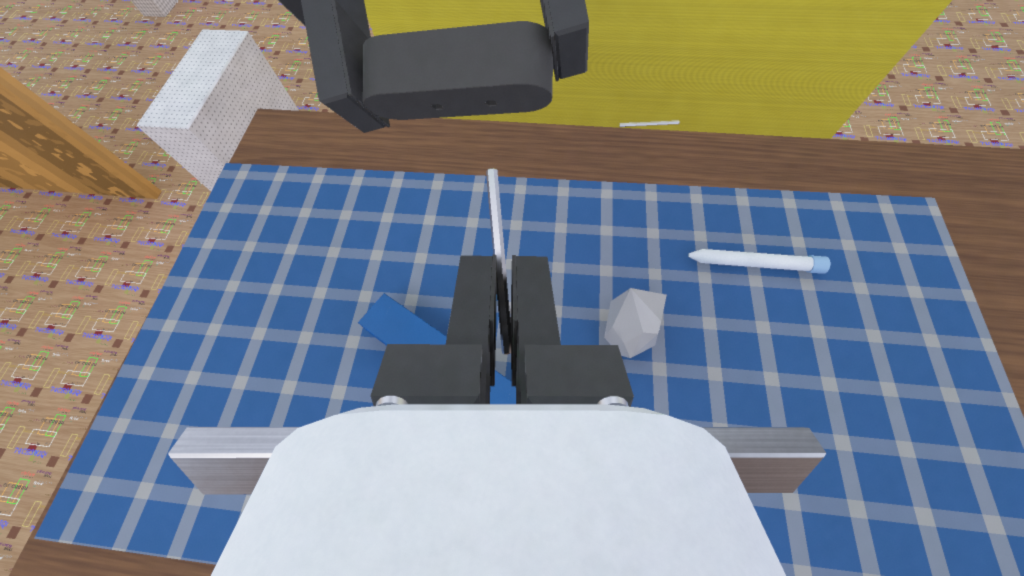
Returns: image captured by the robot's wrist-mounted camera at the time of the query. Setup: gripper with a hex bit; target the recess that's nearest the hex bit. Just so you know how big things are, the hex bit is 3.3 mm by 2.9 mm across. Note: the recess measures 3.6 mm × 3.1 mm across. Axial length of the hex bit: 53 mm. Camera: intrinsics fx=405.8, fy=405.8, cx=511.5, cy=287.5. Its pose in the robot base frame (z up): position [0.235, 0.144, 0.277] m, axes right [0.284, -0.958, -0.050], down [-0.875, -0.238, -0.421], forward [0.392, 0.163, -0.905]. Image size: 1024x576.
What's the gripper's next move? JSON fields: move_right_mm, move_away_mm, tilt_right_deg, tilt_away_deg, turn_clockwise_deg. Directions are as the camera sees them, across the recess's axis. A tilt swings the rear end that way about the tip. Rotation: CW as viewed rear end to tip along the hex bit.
{"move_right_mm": -0.1, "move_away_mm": -2.3, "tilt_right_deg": -5, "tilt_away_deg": 1, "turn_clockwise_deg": -1}

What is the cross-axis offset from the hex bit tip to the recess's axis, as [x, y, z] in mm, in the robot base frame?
[-0.9, -0.4, 2.1]

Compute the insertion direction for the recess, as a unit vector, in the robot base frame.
[0.88, 0.23, 0.43]

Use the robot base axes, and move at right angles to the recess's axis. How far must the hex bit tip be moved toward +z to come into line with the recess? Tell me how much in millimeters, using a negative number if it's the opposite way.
2.1

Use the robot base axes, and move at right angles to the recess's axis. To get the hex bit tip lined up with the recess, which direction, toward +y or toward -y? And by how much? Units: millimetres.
-y, 0.4 mm
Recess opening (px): (491, 103)
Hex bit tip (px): (491, 169)
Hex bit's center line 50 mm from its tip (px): (506, 342)
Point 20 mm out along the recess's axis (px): (491, 174)
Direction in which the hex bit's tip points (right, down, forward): [-0.09, -1.00, 0.01]
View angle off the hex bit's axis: 73 degrees
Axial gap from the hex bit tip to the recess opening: 18.1 mm
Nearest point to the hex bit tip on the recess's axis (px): (491, 167)
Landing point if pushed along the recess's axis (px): (491, 106)
